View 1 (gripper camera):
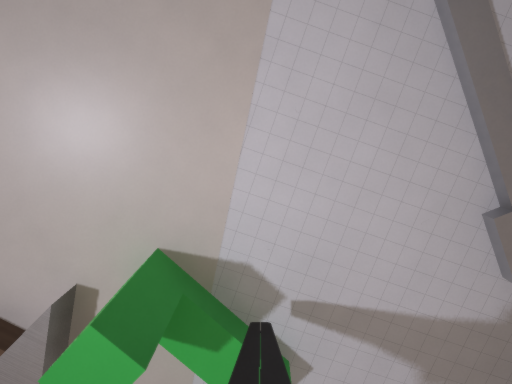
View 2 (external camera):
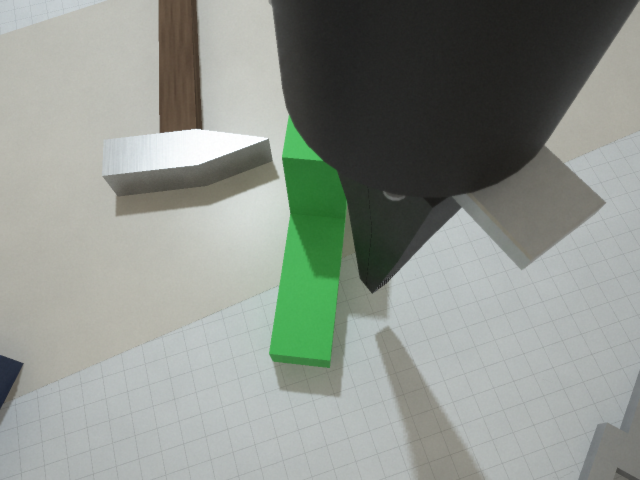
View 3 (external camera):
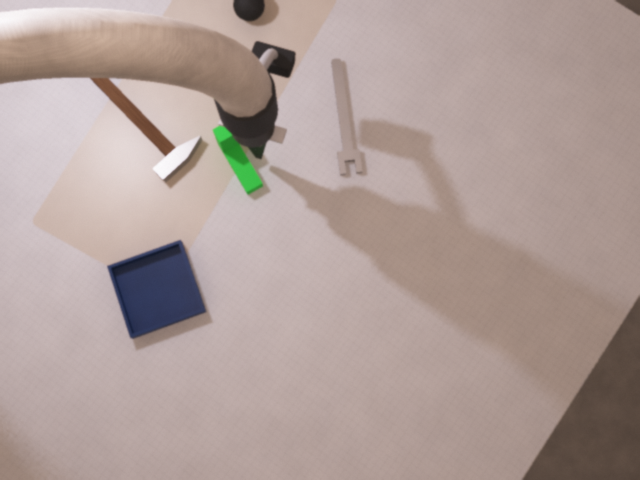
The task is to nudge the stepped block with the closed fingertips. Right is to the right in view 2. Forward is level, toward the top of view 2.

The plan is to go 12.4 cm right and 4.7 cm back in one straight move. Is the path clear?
Yes
